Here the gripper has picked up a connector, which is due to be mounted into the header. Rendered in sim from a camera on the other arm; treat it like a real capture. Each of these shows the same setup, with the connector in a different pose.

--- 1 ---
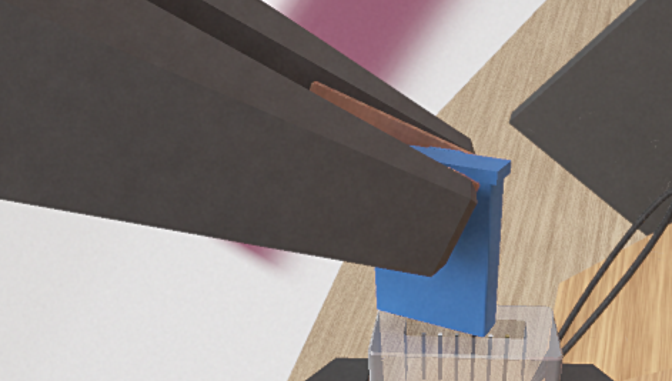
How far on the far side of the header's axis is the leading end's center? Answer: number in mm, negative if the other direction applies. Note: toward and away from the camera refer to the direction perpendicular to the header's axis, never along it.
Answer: 0.3
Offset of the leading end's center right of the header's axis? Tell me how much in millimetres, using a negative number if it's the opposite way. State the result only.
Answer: -5.4
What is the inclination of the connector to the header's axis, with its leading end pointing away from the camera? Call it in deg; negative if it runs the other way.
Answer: 0
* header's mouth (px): (465, 327)
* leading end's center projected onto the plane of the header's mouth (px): (435, 326)
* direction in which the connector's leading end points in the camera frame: [-0.01, 0.86, 0.50]
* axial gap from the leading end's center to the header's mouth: 2.0 mm

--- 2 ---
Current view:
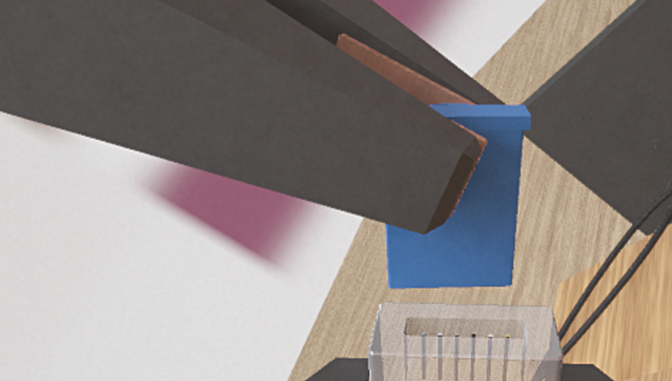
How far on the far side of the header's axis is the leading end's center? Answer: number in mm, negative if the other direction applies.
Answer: 1.5
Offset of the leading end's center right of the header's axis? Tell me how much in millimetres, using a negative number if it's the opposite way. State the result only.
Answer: -3.0
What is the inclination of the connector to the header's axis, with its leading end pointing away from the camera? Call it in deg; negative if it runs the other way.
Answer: 2
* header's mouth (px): (465, 327)
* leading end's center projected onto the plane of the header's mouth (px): (449, 322)
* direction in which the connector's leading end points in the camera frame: [-0.01, 0.84, 0.54]
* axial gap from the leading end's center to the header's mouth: 8.7 mm
